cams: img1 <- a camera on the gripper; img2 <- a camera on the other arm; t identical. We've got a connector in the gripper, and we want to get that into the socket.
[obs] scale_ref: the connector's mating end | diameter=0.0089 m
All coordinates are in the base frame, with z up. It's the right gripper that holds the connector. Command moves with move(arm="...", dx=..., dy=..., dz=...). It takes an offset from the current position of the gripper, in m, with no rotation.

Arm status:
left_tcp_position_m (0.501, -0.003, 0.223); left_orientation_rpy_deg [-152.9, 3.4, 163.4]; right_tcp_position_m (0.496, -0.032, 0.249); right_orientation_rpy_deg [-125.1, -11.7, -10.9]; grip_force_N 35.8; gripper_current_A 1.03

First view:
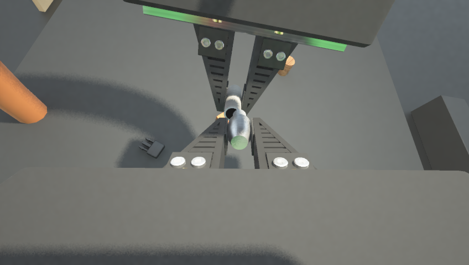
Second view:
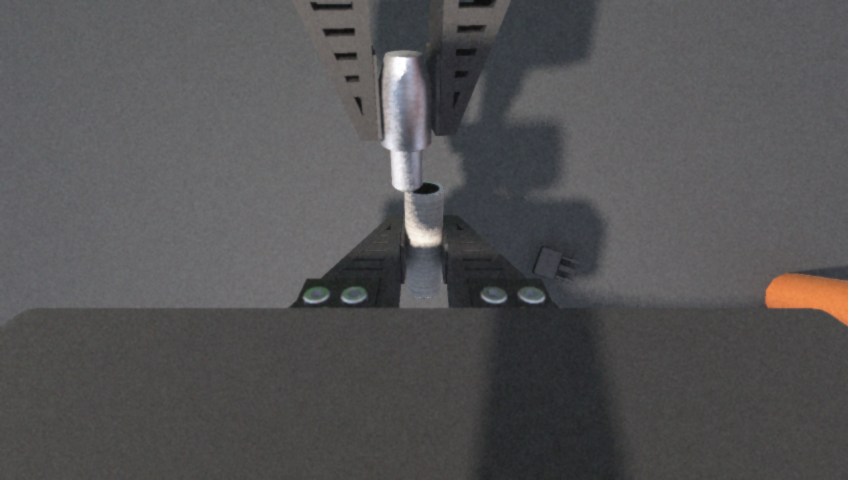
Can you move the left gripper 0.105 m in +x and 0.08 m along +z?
move(arm="left", dx=0.105, dy=0.000, dz=0.080)
